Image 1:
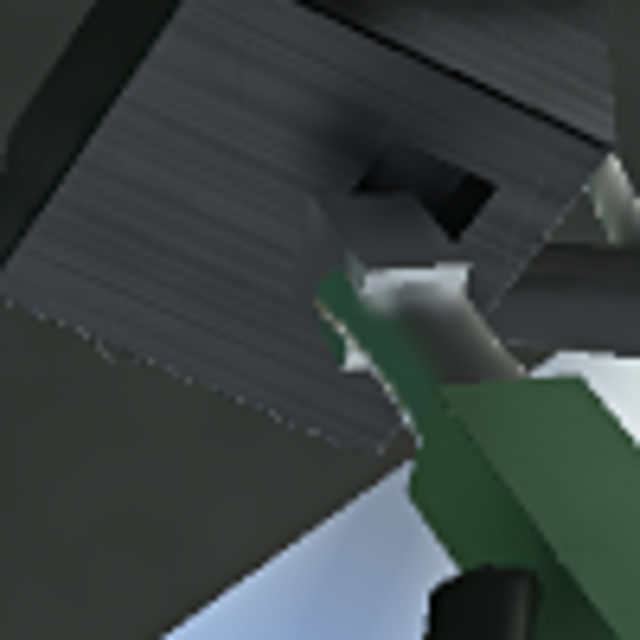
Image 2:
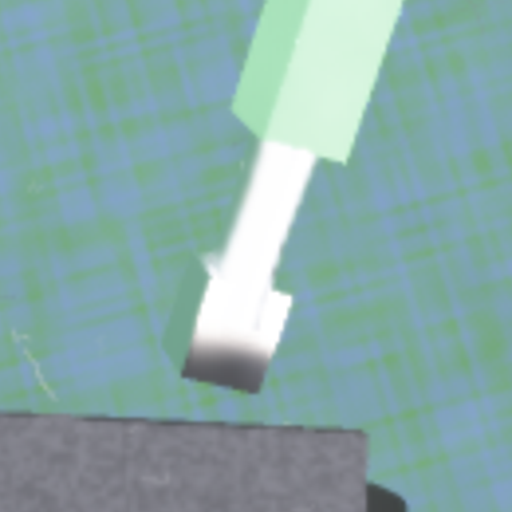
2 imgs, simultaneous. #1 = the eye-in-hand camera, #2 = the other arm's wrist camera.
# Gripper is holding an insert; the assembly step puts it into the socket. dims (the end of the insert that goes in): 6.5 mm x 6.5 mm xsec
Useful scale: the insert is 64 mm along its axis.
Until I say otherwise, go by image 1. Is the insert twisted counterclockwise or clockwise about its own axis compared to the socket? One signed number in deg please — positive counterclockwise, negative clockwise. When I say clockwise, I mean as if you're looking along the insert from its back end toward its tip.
16
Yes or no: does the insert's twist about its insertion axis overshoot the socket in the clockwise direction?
No
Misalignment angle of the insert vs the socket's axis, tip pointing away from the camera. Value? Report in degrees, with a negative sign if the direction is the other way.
4
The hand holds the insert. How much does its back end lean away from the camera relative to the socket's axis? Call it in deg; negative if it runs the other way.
-4
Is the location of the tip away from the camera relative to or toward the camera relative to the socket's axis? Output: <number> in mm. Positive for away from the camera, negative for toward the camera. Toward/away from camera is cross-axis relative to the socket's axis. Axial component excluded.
-0.3
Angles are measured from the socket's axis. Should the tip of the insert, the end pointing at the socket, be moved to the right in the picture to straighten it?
Yes
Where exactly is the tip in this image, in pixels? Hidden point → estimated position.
(349,240)
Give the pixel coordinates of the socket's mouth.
(414,203)
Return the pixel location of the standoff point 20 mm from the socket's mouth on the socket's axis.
(414,434)
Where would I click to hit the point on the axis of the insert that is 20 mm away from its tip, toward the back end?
(498,439)
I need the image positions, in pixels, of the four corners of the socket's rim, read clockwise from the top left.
(392,135), (500,185), (436,269), (330,220)
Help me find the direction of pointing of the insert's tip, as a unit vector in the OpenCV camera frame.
[-0.46, -0.42, 0.78]
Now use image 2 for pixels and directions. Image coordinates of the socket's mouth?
(229,423)
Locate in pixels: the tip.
(208,370)
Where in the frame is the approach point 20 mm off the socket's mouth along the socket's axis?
(239,159)
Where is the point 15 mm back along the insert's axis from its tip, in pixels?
(268,190)
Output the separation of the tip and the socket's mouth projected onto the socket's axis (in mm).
3.9 mm
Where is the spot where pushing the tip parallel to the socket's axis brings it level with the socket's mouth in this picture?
(206,422)
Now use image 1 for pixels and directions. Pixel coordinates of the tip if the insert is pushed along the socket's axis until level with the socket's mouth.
(350,198)
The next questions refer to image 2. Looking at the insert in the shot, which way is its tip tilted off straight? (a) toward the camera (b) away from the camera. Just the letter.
b
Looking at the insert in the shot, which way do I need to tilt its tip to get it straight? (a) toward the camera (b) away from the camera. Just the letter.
a
